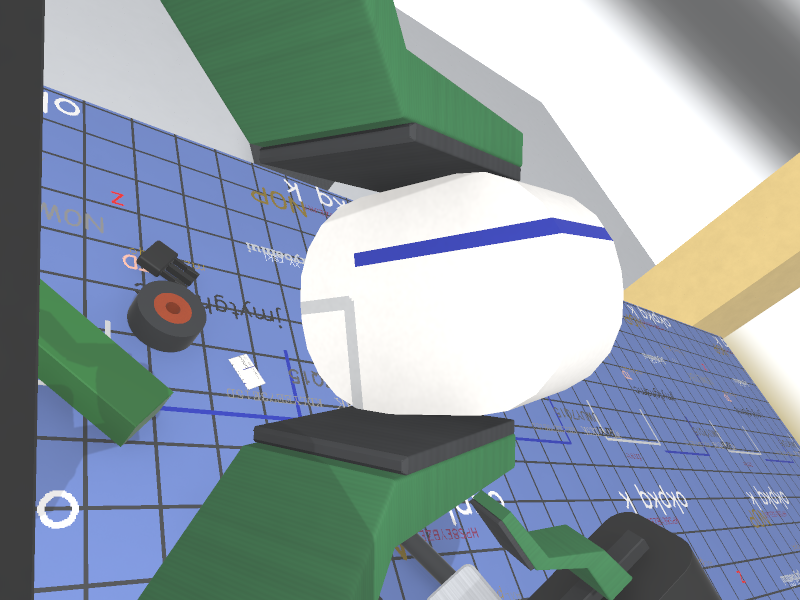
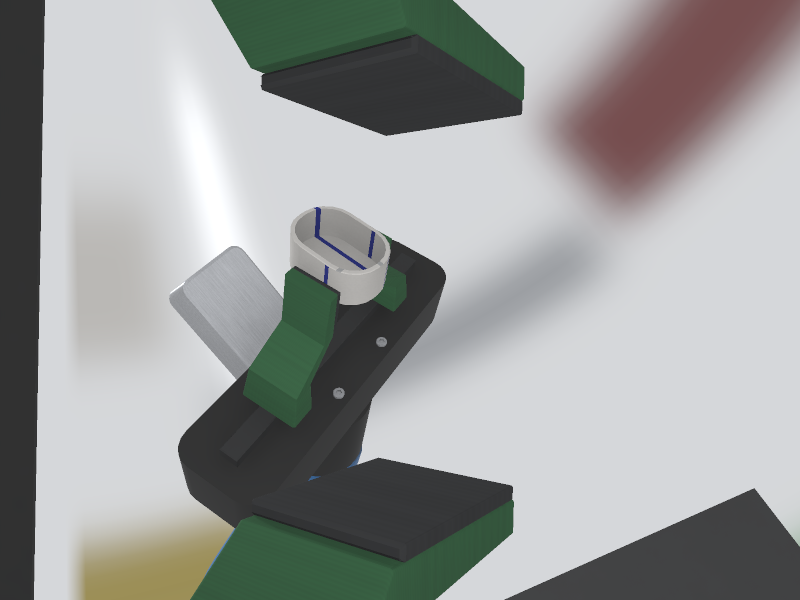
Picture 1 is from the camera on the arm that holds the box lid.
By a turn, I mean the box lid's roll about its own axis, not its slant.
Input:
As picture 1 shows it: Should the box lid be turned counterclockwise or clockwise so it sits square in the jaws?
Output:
clockwise
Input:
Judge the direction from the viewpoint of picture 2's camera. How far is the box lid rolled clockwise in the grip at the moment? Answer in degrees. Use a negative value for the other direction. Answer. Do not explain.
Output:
7
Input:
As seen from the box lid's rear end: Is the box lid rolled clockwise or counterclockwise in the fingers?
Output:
counterclockwise
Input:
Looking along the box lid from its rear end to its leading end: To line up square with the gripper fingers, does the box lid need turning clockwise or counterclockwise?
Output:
clockwise
